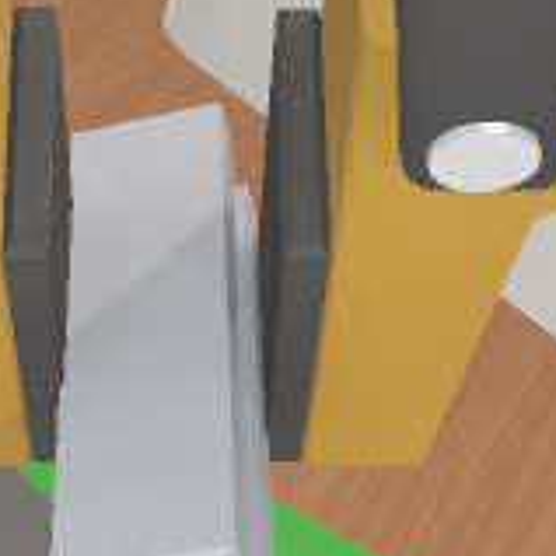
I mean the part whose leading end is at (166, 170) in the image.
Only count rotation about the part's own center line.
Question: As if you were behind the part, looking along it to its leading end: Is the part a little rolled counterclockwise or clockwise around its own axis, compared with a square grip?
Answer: Counterclockwise

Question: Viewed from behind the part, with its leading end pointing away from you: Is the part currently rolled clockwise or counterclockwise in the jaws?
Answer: Counterclockwise

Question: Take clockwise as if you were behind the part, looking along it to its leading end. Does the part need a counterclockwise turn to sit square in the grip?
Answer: No

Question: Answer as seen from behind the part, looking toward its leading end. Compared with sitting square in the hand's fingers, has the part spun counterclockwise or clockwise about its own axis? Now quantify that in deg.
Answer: 15° counterclockwise
